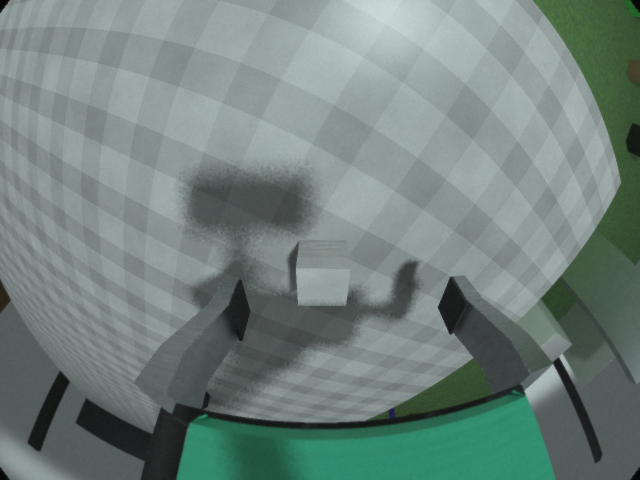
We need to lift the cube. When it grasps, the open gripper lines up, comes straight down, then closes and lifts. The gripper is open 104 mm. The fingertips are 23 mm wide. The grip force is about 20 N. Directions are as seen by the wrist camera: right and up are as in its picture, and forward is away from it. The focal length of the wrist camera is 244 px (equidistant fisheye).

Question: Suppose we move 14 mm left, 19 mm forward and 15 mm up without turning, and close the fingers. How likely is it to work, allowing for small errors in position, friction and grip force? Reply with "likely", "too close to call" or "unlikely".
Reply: likely
